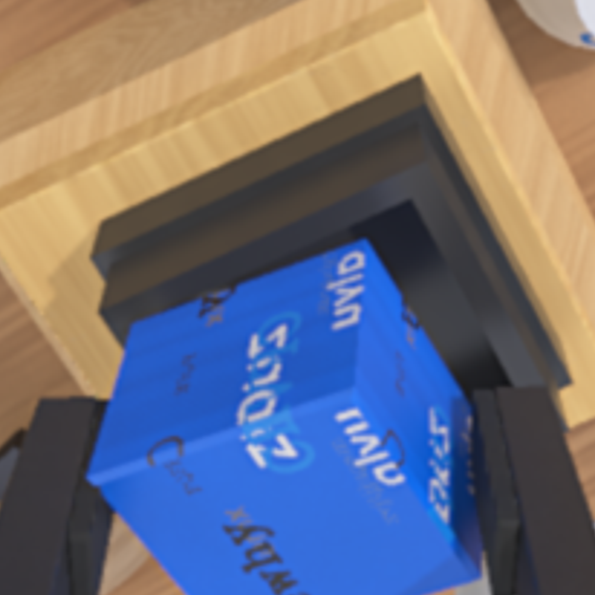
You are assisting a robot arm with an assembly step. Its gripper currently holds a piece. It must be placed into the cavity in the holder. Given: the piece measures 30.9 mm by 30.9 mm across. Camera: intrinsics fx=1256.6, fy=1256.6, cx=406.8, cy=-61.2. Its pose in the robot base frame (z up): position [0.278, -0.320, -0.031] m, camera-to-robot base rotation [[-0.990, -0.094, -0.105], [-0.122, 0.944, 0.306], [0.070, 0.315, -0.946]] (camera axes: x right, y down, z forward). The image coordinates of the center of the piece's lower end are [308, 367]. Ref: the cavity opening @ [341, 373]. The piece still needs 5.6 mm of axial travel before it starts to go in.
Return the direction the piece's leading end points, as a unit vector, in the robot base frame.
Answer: [-0.07, -0.16, -0.98]
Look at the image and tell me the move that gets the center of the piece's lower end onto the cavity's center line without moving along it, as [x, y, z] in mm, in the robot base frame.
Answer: [-4.6, 4.9, 0.0]
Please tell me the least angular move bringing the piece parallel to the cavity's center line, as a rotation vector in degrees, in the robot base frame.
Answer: [9, -4, 0]
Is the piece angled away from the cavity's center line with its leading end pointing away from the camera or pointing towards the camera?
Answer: towards
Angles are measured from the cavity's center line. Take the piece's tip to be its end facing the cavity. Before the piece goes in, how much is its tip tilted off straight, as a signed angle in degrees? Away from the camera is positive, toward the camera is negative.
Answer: -9°
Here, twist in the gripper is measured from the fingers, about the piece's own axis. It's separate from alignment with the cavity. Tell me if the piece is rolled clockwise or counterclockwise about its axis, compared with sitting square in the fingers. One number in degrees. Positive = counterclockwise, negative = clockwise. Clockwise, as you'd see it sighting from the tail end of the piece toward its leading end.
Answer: +28
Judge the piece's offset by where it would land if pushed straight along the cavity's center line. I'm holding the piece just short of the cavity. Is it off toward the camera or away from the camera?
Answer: It's off toward the camera.
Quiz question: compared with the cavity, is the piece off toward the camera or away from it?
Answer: Toward it
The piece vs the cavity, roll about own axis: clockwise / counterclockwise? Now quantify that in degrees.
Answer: 0°
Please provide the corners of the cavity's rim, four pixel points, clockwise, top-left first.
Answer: [138, 322], [411, 197], [533, 422], [277, 534]
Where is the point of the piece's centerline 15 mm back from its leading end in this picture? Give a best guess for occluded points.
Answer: [296, 469]
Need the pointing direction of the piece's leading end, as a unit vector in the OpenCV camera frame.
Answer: [0.02, -0.45, 0.89]
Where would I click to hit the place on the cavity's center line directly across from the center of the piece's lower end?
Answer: [342, 402]
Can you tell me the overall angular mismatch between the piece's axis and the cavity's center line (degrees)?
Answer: 10
